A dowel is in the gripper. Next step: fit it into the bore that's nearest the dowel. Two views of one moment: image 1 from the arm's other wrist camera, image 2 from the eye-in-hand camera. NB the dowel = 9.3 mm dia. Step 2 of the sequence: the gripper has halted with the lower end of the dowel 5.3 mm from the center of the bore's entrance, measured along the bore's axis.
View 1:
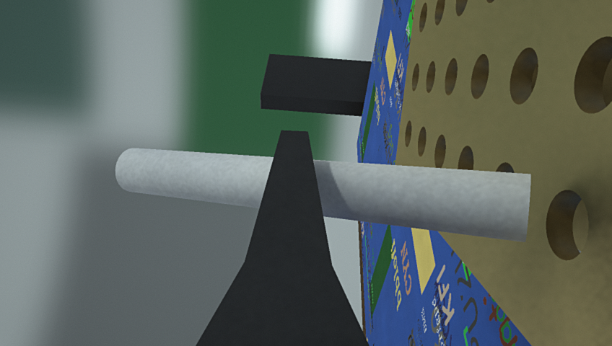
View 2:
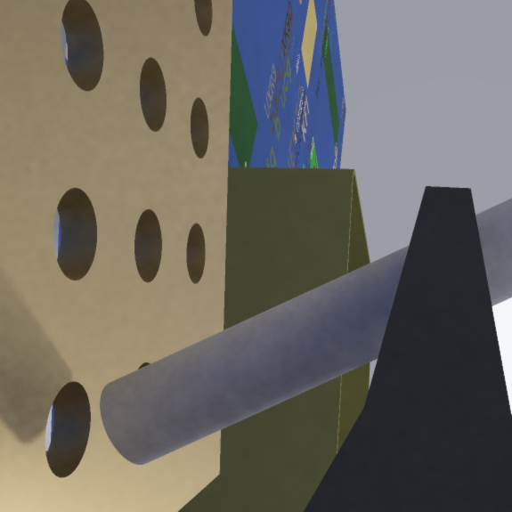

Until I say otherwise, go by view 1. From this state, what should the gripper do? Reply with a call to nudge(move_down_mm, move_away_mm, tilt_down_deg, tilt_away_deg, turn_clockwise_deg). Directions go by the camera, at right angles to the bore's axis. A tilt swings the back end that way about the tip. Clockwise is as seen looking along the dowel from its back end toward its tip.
nudge(1.9, 0.1, 2, -26, 0)
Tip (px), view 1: (528, 208)
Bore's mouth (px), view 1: (565, 224)
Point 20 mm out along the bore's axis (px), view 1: (418, 213)
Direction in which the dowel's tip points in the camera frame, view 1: [0.89, 0.07, -0.45]
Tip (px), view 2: (129, 422)
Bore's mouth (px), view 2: (69, 428)
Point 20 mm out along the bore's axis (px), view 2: (267, 429)
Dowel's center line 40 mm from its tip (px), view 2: (477, 263)
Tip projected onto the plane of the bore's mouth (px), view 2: (77, 422)
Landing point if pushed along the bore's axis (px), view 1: (566, 211)
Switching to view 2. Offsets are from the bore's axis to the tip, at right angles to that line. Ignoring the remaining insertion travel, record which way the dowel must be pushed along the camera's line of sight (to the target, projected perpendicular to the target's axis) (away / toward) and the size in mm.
Toward, 1.7 mm
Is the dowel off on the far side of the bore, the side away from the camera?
Yes
